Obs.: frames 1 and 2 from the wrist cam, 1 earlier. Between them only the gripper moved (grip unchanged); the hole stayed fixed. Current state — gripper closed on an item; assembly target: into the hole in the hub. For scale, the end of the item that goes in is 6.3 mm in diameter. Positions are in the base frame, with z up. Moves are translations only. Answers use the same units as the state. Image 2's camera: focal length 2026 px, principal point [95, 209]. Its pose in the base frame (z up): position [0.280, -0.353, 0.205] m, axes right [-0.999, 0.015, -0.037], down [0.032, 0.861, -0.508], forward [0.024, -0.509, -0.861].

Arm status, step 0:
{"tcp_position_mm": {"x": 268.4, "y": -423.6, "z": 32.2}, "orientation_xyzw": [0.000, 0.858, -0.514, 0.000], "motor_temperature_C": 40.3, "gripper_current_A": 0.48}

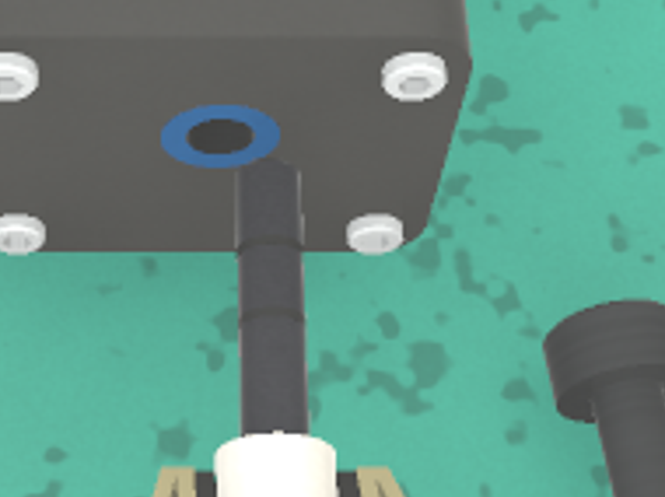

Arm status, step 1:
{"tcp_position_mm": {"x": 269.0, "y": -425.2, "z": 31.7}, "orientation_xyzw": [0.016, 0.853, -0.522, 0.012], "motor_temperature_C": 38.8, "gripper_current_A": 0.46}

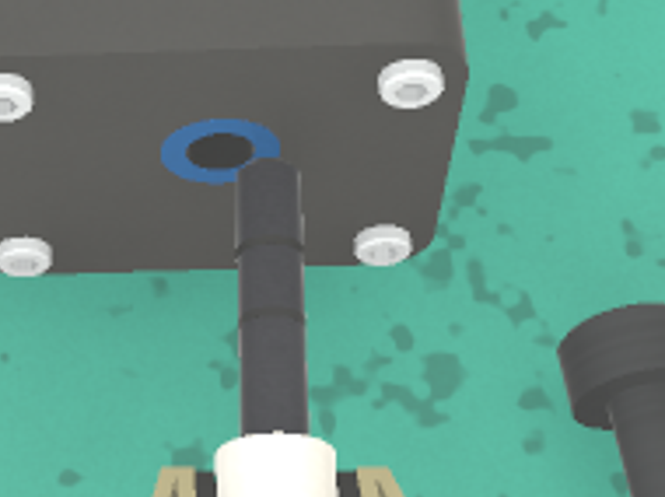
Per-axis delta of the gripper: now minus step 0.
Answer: {"x": 0.6, "y": -1.6, "z": -0.5}
